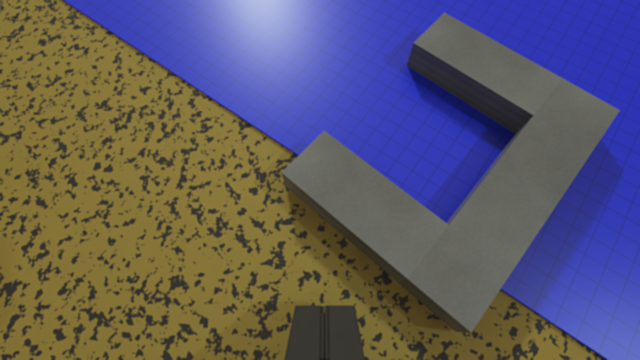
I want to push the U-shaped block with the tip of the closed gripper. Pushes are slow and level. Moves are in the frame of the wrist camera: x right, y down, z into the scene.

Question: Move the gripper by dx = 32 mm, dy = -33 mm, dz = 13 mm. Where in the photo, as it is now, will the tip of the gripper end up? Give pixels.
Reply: (402, 237)

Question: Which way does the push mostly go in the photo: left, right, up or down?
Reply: up

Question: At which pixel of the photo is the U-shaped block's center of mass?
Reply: (465, 160)

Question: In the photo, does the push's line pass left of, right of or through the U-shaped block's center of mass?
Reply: Through it

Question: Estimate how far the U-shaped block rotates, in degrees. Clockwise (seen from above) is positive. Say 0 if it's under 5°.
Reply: 0

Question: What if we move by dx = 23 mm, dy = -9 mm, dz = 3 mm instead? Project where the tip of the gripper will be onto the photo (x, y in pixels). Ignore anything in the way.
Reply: (385, 303)
